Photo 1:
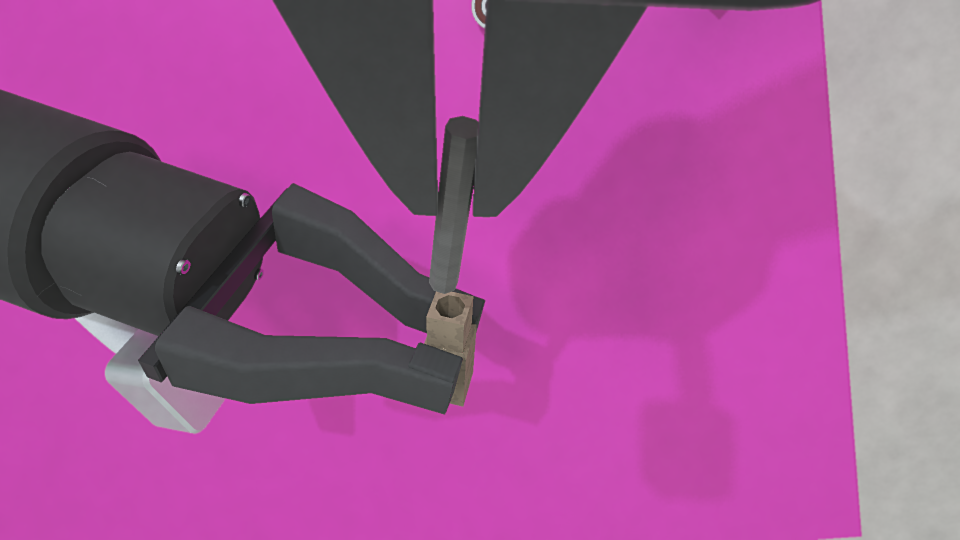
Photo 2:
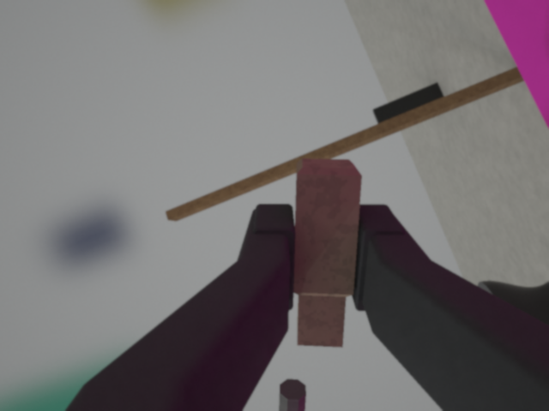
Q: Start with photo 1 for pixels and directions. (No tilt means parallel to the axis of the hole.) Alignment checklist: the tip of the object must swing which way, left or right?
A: right
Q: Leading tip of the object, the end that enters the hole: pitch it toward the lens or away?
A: Toward the lens
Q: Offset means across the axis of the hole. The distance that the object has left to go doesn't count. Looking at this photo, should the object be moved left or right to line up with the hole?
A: It should be moved right.
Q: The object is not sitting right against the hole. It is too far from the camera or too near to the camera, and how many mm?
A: Too near to the camera, by 6 mm.
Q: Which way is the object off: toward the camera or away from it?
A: Toward the camera, 6 mm.
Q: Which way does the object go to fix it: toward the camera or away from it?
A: Away from the camera, 6 mm.
